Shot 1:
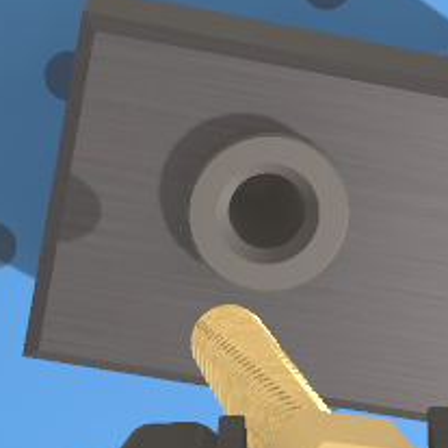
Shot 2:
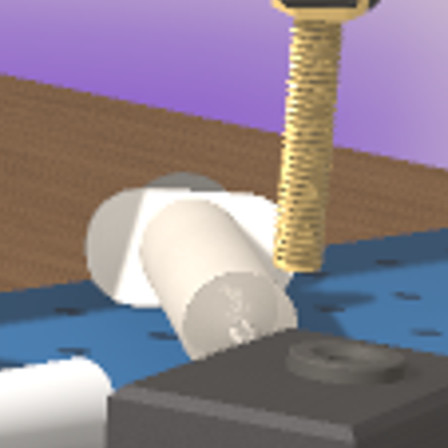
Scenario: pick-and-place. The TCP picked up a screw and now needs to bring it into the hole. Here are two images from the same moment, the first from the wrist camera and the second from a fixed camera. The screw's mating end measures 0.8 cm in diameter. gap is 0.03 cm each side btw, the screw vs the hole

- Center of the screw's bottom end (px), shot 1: (226, 339)
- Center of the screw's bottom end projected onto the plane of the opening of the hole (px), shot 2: (291, 338)
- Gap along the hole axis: 11.5 mm
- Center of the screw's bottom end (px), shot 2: (296, 265)
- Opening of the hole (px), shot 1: (268, 214)
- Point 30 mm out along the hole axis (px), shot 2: (363, 158)
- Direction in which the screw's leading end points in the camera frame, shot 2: [-0.10, 0.92, 0.39]
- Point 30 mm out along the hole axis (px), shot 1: (299, 296)
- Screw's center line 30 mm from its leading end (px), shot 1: (295, 443)
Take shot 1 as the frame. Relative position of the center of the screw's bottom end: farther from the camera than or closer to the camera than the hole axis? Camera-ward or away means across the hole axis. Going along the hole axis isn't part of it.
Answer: Farther
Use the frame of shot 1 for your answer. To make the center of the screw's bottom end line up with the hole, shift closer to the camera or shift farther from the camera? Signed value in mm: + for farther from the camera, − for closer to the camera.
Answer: -8.7
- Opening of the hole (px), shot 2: (348, 353)
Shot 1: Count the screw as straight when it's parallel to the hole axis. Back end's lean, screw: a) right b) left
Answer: a
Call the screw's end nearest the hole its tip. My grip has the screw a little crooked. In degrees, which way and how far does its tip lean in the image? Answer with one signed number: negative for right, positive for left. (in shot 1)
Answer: 8°
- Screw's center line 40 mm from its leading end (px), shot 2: (319, 11)
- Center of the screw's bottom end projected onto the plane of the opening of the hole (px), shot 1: (220, 305)
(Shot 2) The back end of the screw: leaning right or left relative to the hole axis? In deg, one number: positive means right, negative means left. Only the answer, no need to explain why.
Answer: 1
